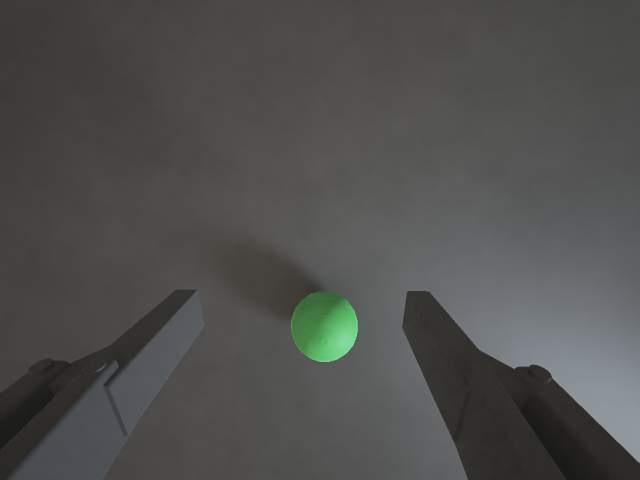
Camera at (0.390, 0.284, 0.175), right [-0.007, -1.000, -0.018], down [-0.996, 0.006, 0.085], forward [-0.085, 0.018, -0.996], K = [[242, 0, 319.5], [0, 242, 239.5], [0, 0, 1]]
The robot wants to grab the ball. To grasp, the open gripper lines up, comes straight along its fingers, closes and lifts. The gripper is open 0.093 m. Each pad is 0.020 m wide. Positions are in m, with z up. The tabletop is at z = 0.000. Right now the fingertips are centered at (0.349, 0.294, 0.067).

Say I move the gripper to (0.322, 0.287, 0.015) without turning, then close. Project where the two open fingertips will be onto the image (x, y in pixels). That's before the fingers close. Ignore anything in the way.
(251, 319) and (389, 321)

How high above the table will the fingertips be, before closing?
0.015 m

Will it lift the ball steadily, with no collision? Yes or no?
Yes
